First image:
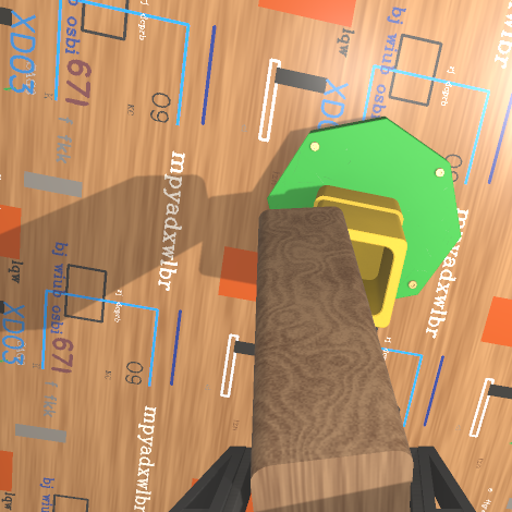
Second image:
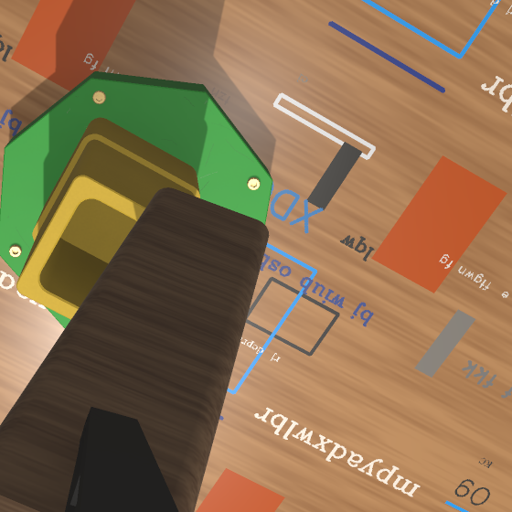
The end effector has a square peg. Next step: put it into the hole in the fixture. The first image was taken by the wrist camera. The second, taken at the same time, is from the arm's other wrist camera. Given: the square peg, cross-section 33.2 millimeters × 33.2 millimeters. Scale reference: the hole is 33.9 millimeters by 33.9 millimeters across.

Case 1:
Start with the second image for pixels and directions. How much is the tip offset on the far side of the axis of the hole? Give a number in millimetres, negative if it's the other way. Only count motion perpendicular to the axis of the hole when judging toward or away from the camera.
-12.3
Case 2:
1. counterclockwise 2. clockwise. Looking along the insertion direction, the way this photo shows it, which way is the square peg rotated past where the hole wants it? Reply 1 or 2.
1
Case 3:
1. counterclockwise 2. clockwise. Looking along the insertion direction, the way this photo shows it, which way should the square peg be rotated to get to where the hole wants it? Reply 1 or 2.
2
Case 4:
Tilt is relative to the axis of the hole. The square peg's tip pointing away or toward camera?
toward
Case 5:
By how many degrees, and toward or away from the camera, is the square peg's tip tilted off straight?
5 degrees, toward the camera.
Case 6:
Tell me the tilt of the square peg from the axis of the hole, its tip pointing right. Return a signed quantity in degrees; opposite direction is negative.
13
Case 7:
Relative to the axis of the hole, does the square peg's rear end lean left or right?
left
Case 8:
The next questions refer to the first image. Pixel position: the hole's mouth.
(351, 277)
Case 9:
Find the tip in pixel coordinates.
(303, 245)
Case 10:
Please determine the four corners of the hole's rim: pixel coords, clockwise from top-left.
(320, 234), (395, 249), (379, 317), (307, 304)
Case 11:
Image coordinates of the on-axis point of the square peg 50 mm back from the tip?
(311, 315)
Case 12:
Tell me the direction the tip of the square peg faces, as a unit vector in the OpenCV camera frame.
[-0.17, -0.46, 0.87]
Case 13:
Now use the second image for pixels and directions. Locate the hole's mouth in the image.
(107, 265)
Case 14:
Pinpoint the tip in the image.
(196, 256)
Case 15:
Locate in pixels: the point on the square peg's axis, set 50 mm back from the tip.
(156, 345)
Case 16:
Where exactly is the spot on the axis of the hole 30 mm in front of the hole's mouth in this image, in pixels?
(101, 304)
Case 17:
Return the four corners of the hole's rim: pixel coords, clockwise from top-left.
(85, 193), (182, 246), (129, 333), (34, 284)
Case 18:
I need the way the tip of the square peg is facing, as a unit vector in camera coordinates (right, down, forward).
[0.24, -0.38, 0.90]
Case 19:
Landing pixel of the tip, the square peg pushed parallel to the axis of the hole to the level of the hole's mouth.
(193, 230)
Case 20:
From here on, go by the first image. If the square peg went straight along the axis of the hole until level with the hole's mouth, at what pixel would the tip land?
(307, 231)
